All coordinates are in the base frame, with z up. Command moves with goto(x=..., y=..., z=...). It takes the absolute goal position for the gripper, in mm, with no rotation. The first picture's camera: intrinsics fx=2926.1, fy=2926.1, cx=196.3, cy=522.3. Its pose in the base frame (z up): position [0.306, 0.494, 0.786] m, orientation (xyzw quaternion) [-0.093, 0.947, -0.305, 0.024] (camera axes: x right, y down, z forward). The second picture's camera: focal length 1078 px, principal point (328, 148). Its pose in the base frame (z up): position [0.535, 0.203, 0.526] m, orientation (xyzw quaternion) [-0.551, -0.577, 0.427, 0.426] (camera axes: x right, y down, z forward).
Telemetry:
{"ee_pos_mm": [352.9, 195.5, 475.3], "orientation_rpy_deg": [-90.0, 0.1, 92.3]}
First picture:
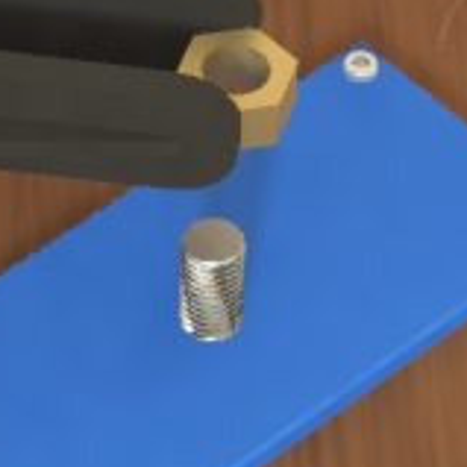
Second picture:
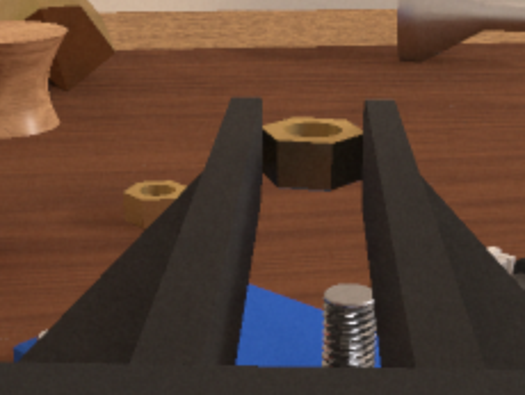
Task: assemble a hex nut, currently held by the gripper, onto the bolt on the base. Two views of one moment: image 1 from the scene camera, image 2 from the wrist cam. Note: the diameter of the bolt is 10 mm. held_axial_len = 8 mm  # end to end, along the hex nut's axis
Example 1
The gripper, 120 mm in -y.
goto(x=352.9, y=75.5, z=475.3)
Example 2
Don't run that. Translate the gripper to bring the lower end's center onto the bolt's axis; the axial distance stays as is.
goto(x=354.5, y=202.8, z=475.3)
